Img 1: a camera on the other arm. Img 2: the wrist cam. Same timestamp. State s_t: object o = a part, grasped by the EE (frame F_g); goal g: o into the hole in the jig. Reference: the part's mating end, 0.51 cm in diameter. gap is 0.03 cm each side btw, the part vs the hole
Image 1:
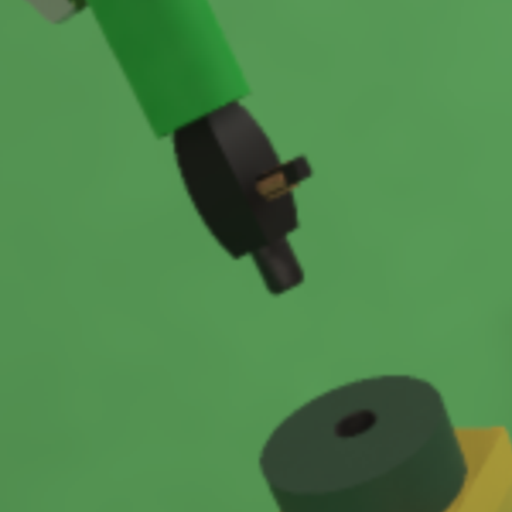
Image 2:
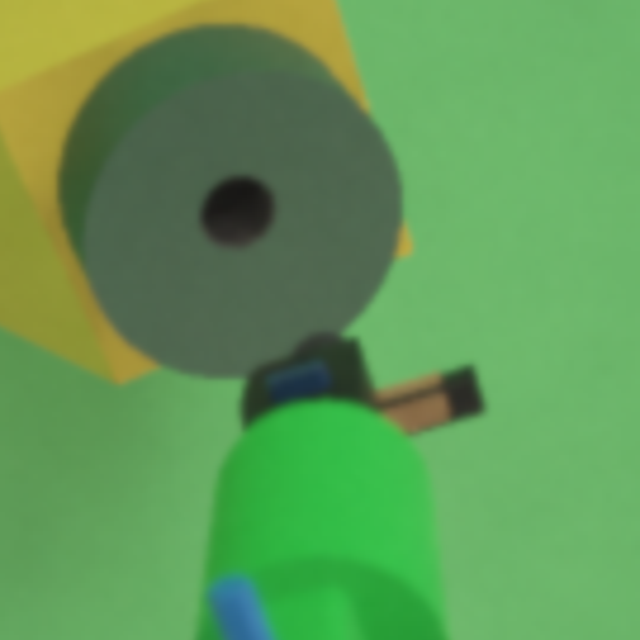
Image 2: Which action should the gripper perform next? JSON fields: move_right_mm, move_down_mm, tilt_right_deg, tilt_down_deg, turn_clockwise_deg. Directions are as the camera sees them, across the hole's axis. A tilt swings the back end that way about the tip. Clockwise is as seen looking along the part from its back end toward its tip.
{"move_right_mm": -0.1, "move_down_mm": -1.3, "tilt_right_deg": 18, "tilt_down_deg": 9, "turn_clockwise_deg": 0}
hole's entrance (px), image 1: [355, 423]
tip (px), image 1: [289, 288]
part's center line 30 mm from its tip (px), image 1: [178, 63]
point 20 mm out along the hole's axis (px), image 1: [302, 298]
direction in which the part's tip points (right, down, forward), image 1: [0.43, 0.86, 0.29]
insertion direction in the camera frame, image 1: [0.32, 0.74, 0.60]
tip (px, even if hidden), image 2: [325, 362]
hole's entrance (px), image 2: [237, 212]
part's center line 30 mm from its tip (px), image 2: [323, 556]
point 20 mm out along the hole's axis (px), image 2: [313, 330]
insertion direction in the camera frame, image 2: [-0.30, -0.58, 0.75]
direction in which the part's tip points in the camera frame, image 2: [0.01, -0.49, 0.87]
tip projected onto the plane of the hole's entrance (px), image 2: [239, 228]
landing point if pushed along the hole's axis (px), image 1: [349, 429]
